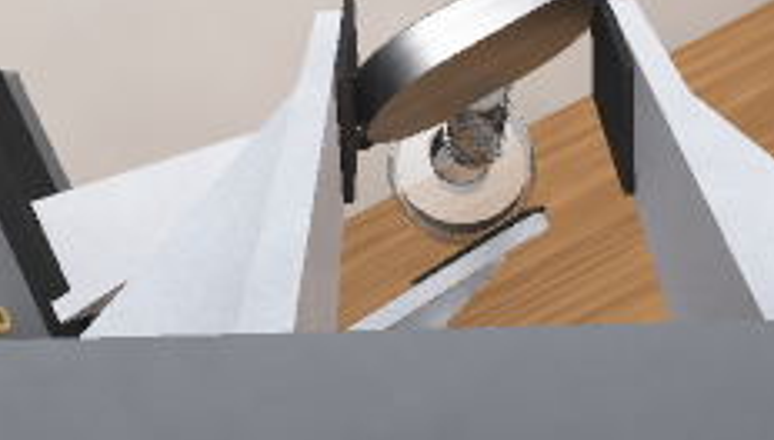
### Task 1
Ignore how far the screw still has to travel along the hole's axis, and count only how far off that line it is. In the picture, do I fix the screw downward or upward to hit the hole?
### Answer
Fix it upward in the picture.
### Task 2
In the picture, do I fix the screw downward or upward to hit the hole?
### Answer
Fix it upward in the picture.
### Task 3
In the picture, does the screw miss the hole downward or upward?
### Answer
It misses downward in the picture.
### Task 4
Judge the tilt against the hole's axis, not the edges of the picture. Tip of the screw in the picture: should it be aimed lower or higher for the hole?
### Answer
higher
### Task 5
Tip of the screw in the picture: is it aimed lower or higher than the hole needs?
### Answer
lower
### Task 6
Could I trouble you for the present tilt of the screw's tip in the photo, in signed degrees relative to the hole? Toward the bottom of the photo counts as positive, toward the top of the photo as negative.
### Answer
+7°
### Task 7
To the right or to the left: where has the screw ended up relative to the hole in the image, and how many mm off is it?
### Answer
To the right, 1.7 mm
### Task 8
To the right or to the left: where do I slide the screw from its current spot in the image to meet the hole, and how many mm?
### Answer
To the left, 1.7 mm
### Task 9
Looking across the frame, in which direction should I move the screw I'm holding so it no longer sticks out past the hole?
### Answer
To the left.
